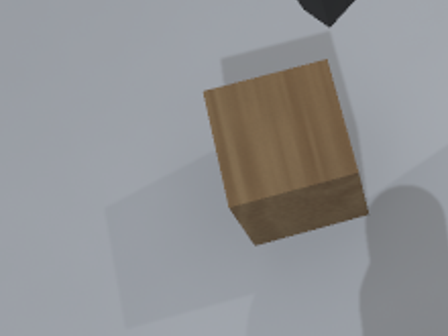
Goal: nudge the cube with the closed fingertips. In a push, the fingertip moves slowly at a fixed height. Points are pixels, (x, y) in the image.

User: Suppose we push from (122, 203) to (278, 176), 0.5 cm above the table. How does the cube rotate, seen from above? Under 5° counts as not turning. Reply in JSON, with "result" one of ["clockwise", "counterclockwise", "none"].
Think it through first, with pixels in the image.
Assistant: In the image, it goes mostly right.
The center of mass is at (289, 155). Projected to the push's height, it's at (297, 173).
The push's line passes through the center of mass.
Pushing right, through the center of mass, slides it with almost no turn.
Answer: {"result": "none"}
